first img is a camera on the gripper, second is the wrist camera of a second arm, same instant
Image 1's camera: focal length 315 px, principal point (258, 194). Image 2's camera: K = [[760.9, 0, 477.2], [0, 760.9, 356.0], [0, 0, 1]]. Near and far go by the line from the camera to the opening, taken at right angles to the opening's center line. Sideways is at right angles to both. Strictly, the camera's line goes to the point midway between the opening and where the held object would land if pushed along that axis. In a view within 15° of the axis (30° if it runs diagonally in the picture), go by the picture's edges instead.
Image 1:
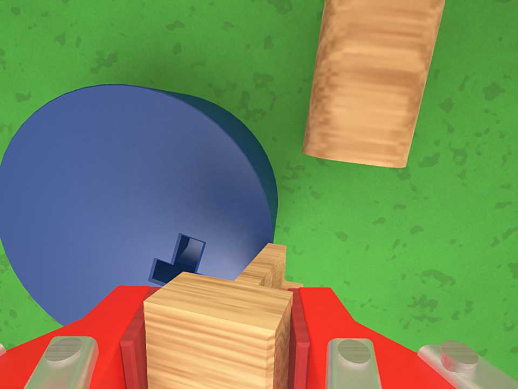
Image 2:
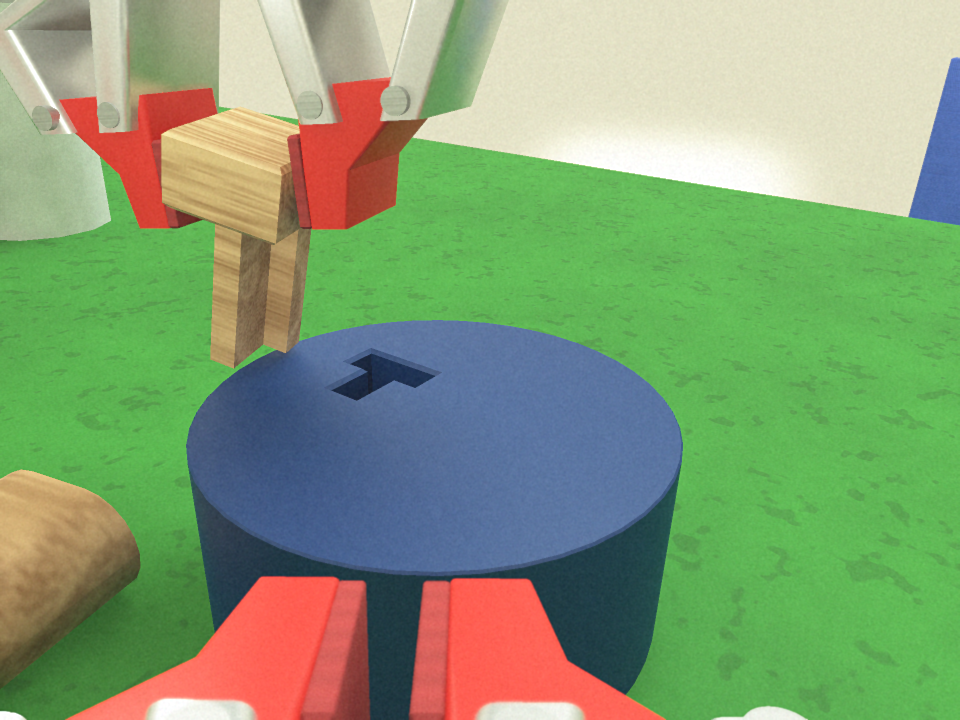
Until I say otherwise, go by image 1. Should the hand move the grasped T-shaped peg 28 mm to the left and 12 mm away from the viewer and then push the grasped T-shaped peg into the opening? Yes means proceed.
No. Tilt the grasped T-shaped peg's tail end 13° to the right, pivoting on its tip. Turn it 18° clockwise, as seen from its tail end. Then make that move, and guide it straight in.
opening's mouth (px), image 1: (184, 265)
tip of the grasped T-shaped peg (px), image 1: (276, 270)
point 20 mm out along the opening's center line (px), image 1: (160, 300)
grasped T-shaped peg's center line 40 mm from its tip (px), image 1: (221, 354)
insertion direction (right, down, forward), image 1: [0.10, -0.25, 0.96]
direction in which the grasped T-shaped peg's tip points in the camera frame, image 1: [0.31, -0.17, 0.94]
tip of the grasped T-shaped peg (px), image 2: (244, 345)
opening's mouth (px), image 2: (374, 376)
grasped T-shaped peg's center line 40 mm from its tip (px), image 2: (256, 173)
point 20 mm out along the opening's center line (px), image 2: (371, 287)
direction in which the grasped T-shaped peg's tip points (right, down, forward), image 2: [-0.22, 0.82, 0.53]
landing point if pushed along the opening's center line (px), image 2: (246, 357)
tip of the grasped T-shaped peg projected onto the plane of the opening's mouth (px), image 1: (276, 266)
